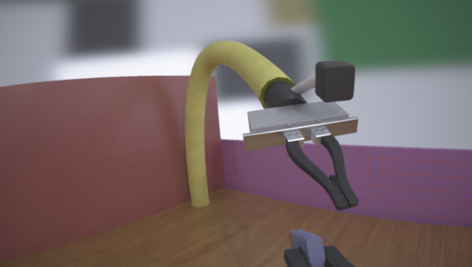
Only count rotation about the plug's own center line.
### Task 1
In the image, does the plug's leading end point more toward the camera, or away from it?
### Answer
away

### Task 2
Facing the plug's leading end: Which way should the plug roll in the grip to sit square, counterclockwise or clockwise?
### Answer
counterclockwise

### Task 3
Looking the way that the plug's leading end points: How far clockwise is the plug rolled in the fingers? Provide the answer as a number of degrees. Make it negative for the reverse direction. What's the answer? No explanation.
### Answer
-11.2
